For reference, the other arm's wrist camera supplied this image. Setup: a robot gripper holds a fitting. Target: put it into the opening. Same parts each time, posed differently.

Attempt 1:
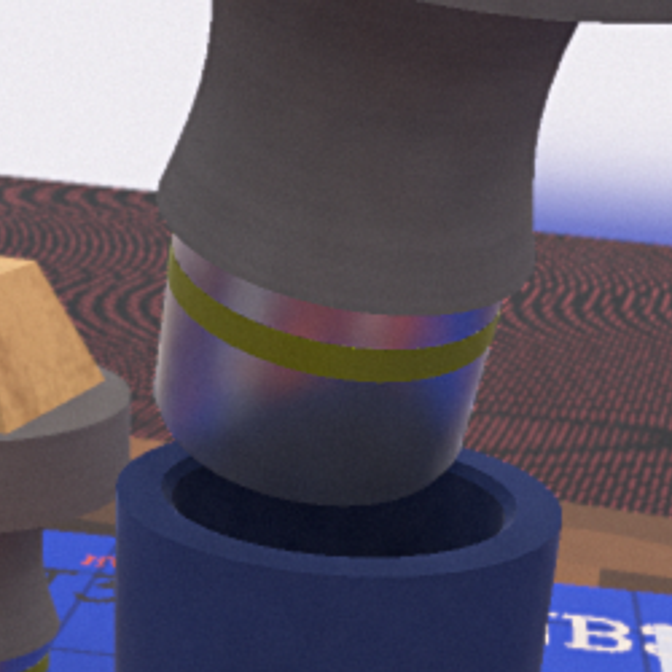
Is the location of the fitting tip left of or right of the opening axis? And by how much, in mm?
Left, 3.5 mm

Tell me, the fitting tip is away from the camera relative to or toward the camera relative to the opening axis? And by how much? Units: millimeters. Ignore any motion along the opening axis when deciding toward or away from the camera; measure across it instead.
Away, 8.7 mm

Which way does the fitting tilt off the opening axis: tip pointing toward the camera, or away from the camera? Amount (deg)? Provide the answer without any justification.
Away, 15°
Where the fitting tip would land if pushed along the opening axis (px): (304, 460)
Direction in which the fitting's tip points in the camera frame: [-0.16, 0.75, 0.64]
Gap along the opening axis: 4.2 mm

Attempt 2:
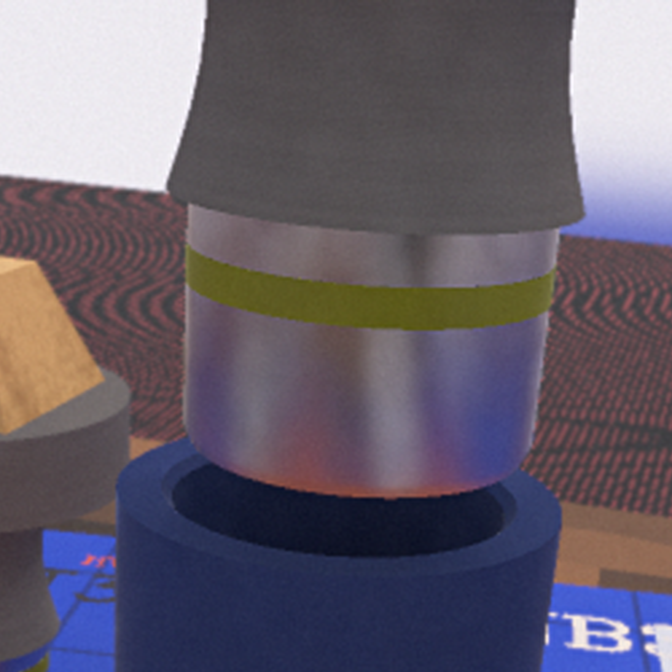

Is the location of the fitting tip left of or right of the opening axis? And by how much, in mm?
Right, 1.2 mm

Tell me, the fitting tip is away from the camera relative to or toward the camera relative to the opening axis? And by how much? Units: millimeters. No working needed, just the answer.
Toward, 6.9 mm

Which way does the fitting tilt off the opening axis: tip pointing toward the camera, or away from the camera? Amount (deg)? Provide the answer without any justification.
0°
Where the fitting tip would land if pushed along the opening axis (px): (349, 517)
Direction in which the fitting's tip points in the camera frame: [-0.06, 0.90, 0.42]
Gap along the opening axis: 7.0 mm

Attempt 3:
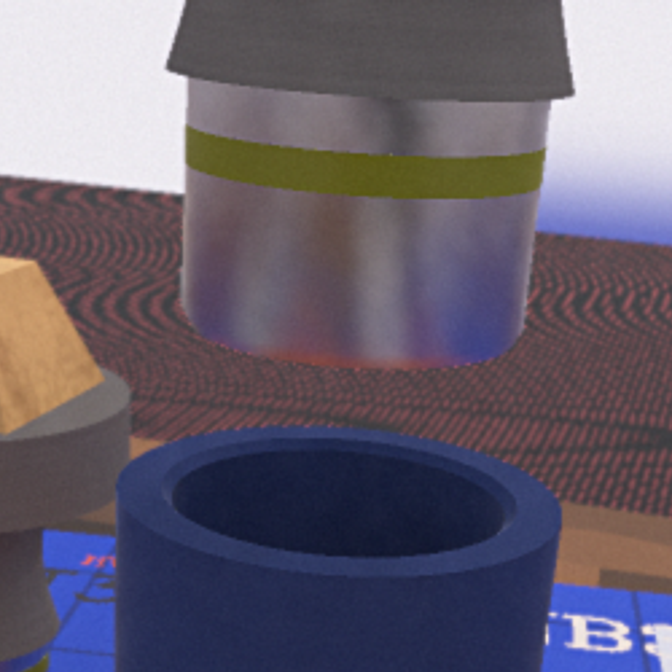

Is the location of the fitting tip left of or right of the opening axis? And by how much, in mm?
0.0 mm

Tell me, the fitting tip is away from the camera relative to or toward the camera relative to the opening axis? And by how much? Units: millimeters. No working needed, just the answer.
0.0 mm

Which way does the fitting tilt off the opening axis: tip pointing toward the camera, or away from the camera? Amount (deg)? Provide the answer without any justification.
0°
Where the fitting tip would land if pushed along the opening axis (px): (339, 491)
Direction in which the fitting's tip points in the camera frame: [-0.06, 0.90, 0.42]
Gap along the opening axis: 15.4 mm

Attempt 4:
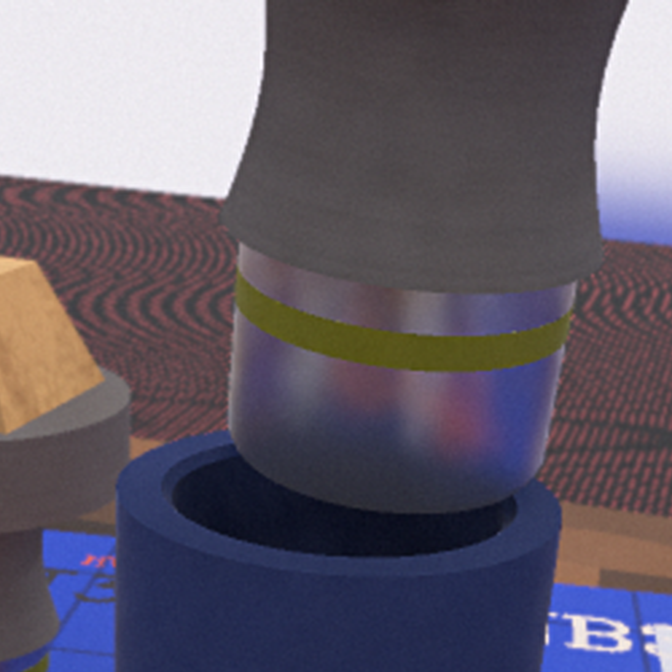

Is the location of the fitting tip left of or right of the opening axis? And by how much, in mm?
Right, 3.9 mm

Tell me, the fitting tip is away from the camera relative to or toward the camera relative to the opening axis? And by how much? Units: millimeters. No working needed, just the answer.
Away, 5.6 mm

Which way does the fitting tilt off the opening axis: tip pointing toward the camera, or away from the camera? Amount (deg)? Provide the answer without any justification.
Away, 6°
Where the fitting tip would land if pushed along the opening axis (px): (381, 475)
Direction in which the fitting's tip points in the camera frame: [-0.09, 0.85, 0.52]
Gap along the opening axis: 3.0 mm

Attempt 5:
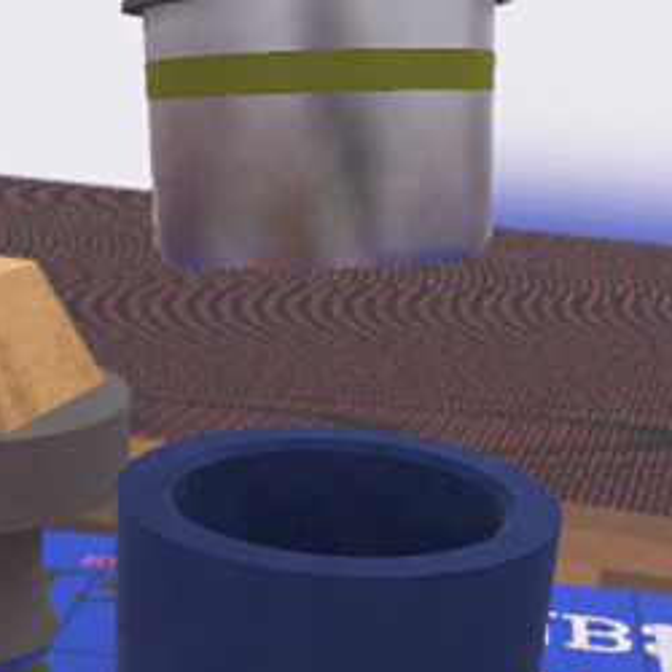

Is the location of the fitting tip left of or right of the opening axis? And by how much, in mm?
Left, 2.9 mm

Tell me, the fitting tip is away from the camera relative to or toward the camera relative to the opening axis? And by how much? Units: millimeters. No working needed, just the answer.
Away, 5.2 mm

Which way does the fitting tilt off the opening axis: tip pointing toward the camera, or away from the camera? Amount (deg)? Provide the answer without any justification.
Toward, 6°
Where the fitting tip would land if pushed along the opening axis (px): (309, 471)
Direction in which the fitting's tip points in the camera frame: [0.03, 0.95, 0.33]
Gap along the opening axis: 20.6 mm

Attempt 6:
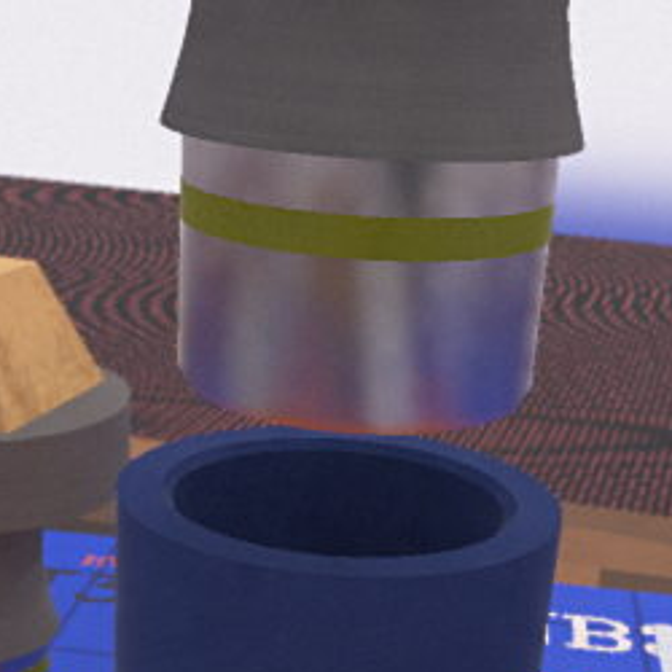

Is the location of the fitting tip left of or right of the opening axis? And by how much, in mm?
Right, 0.5 mm

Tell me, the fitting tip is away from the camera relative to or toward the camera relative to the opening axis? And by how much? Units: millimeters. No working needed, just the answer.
Toward, 6.2 mm

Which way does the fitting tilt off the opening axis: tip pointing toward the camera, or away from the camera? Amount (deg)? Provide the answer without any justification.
Away, 1°
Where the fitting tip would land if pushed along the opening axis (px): (343, 514)
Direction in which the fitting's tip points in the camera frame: [-0.05, 0.90, 0.43]
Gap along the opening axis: 12.0 mm

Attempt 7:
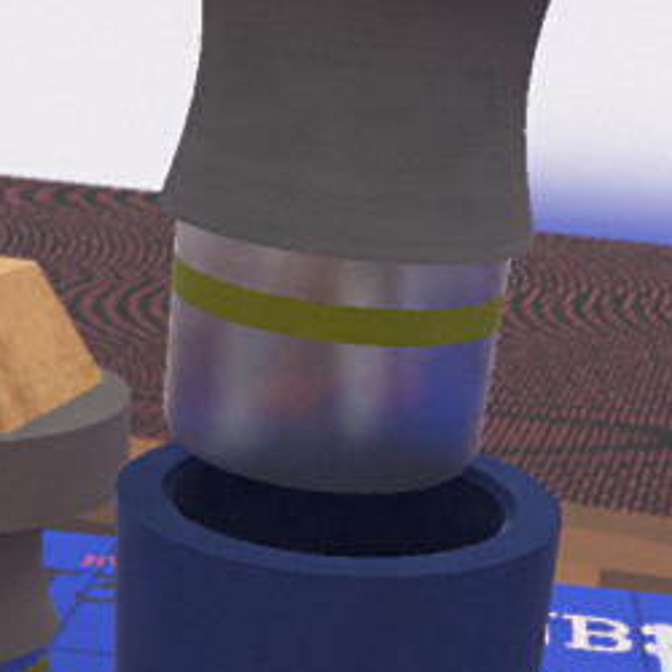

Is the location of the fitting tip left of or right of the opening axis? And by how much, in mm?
Left, 2.1 mm

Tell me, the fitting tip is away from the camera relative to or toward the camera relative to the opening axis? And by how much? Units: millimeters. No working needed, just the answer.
Away, 5.8 mm

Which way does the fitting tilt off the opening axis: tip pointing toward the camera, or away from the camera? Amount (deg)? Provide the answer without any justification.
Away, 2°
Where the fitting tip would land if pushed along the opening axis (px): (318, 470)
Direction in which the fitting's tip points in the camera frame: [-0.10, 0.89, 0.45]
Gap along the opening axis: 3.3 mm

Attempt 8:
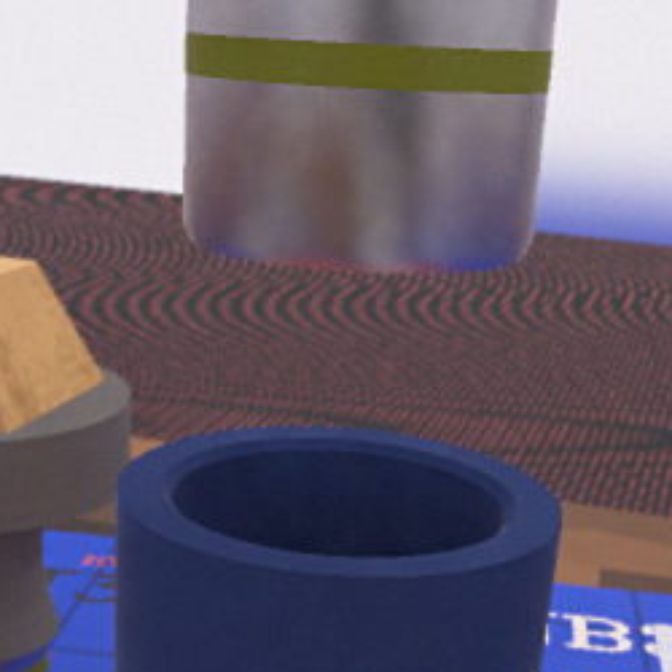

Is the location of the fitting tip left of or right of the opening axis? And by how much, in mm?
Left, 0.1 mm

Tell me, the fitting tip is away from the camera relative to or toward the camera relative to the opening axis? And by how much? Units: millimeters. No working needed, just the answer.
Away, 0.3 mm

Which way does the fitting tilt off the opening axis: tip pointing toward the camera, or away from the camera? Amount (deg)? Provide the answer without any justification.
Toward, 2°
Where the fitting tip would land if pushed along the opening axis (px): (338, 490)
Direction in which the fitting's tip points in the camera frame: [-0.05, 0.92, 0.39]
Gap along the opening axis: 22.4 mm
